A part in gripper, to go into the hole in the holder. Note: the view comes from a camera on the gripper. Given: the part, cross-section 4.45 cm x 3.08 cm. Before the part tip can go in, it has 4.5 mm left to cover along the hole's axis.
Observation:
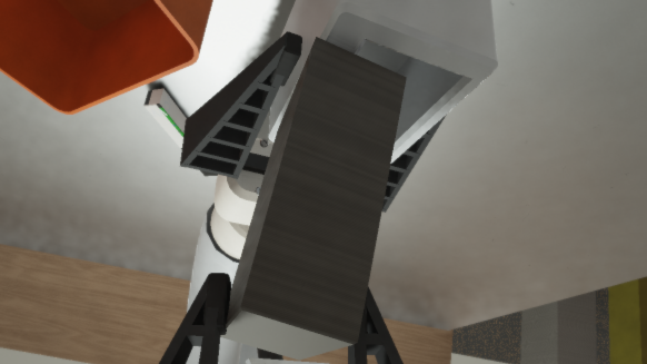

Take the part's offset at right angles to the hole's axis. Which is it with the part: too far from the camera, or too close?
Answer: Too close to the camera, 12.3 mm.
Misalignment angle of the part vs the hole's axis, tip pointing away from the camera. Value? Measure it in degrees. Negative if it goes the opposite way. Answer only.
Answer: 5.5
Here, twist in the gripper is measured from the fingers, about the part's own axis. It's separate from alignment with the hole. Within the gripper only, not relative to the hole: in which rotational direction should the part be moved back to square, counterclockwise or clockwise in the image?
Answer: Counterclockwise
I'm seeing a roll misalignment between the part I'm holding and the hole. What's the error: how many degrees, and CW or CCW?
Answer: 4.3° CCW
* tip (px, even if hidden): [333, 106]
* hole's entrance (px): [372, 115]
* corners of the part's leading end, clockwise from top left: [317, 37], [403, 76], [345, 156], [279, 129]
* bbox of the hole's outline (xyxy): [301, 45, 463, 163]
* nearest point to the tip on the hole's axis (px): [373, 125]
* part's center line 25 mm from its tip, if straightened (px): [332, 168]
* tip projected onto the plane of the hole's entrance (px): [334, 95]
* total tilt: 11.3 degrees
